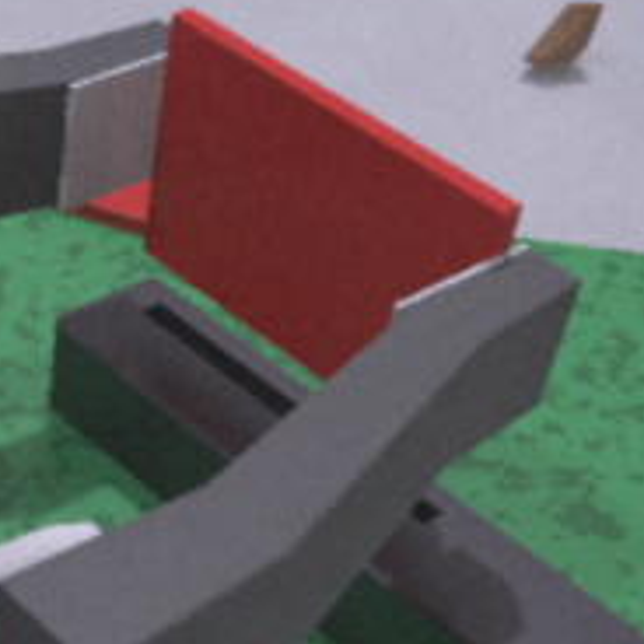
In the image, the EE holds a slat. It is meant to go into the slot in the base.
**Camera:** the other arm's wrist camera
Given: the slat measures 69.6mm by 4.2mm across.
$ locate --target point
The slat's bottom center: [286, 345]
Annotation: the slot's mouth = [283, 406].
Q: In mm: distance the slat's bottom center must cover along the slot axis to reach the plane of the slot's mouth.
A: 12 mm

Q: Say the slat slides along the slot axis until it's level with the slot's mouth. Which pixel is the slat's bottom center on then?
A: [275, 401]

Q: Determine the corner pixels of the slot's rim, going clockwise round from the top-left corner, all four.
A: [139, 310], [160, 302], [444, 513], [423, 525]

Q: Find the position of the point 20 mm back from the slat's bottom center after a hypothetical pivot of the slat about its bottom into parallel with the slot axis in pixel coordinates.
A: [307, 241]

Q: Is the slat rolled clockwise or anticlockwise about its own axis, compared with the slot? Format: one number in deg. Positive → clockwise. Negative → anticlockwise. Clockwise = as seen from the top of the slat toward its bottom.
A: 0

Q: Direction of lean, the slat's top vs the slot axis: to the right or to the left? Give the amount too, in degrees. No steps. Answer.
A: 0°

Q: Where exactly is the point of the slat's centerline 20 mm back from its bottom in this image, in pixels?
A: [307, 241]
